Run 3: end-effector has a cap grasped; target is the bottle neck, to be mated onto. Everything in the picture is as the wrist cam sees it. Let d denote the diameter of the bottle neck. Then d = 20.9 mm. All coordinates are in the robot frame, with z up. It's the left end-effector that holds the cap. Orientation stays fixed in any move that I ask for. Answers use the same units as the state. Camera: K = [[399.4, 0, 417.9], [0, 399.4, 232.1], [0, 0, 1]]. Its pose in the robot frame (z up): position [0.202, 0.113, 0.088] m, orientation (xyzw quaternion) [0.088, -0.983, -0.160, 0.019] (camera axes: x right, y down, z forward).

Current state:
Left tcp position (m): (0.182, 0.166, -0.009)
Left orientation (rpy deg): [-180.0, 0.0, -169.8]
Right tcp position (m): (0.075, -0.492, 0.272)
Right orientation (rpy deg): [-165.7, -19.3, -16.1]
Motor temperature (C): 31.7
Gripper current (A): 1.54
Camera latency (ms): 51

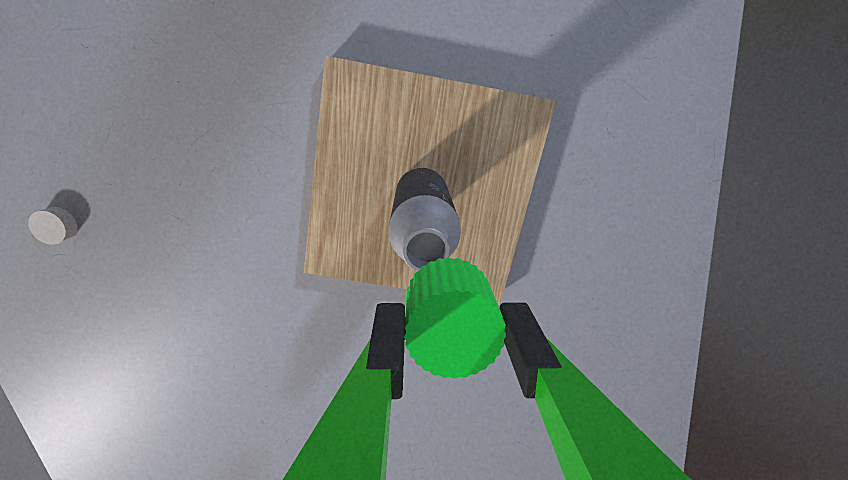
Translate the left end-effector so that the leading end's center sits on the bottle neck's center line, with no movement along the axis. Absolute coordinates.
(0.186, 0.172, -0.009)

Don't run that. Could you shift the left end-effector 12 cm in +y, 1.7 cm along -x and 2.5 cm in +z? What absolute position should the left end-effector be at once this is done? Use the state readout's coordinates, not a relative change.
(0.165, 0.286, 0.016)
